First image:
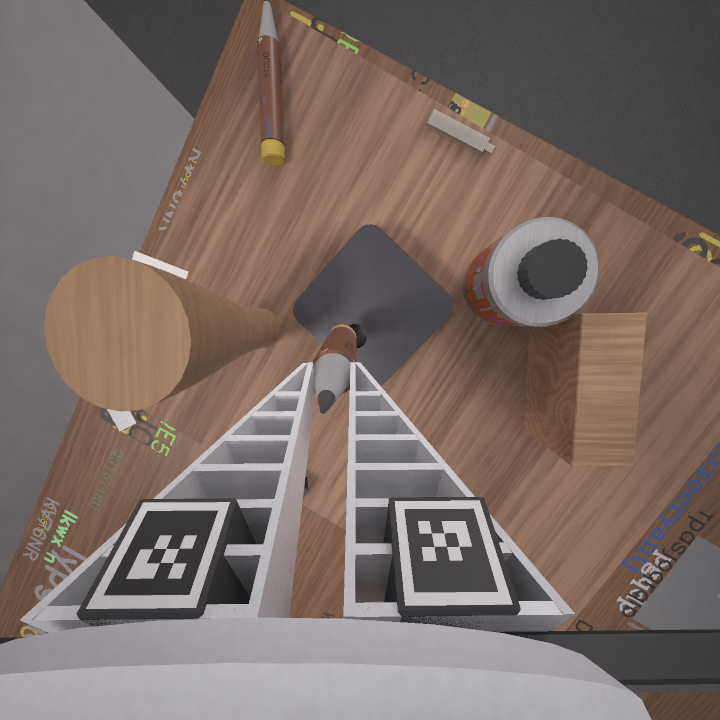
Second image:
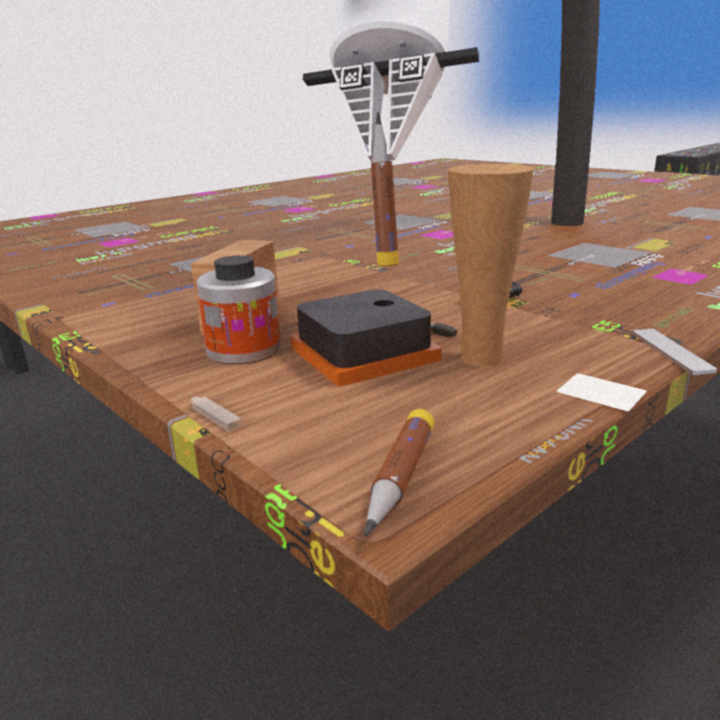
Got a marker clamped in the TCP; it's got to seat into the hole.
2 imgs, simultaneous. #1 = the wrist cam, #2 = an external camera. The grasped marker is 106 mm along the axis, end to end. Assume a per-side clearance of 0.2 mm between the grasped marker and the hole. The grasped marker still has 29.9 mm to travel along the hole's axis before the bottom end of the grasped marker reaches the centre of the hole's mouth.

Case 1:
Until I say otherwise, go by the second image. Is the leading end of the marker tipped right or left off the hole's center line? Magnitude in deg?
2.9° right

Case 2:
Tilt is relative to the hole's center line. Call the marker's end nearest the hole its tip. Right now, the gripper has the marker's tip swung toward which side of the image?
Right

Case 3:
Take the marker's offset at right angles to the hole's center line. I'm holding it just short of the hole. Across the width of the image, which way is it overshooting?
To the right.

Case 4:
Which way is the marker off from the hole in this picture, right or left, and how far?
Right, 3.9 mm

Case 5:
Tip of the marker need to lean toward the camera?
No

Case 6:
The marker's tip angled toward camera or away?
toward

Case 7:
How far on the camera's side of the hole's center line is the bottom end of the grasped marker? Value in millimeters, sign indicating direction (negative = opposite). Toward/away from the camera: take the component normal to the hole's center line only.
1.4

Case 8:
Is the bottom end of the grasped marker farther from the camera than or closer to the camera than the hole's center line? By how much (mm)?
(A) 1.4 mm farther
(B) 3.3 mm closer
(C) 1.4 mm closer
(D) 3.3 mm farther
C
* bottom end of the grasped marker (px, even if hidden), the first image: (342, 338)
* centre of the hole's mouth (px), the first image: (354, 336)
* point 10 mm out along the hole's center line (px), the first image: (353, 337)
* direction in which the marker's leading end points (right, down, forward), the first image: [-0.01, -0.22, 0.97]
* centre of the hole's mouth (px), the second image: (383, 303)
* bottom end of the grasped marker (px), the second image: (388, 264)
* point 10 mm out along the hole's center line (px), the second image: (383, 290)
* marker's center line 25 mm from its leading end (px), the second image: (386, 230)
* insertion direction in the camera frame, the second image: [0.03, 0.92, 0.40]
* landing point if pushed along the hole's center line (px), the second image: (388, 303)
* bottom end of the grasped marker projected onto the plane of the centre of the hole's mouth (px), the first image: (348, 336)

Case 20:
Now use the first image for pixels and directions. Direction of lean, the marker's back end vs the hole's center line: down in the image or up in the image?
down
